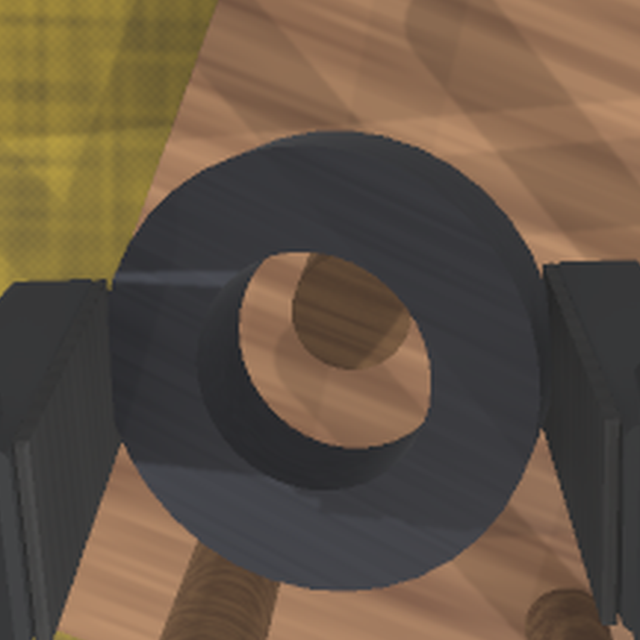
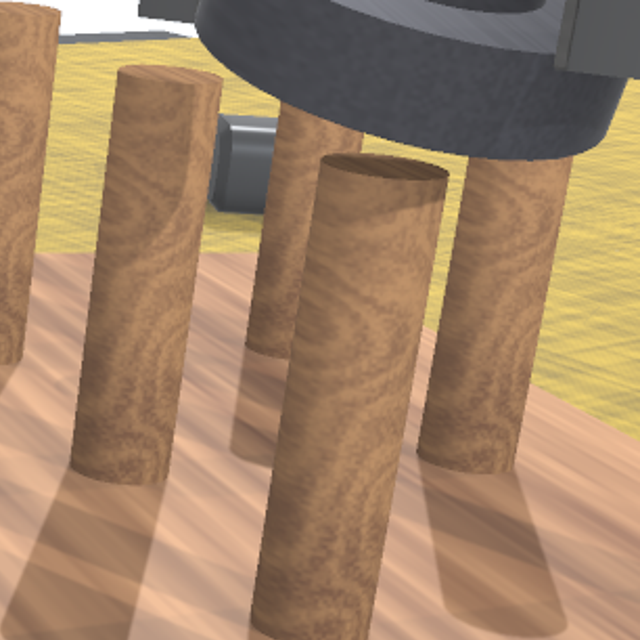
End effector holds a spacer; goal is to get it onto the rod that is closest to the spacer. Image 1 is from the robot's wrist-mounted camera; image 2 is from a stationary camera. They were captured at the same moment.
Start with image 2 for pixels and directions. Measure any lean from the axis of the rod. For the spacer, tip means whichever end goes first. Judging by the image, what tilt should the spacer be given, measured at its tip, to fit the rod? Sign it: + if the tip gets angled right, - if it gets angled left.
9°
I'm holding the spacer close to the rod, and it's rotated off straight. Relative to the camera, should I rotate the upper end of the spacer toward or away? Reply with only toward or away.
away
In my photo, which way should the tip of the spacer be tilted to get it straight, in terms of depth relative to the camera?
Toward the camera
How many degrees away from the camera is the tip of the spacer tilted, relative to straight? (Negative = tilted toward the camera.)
9°
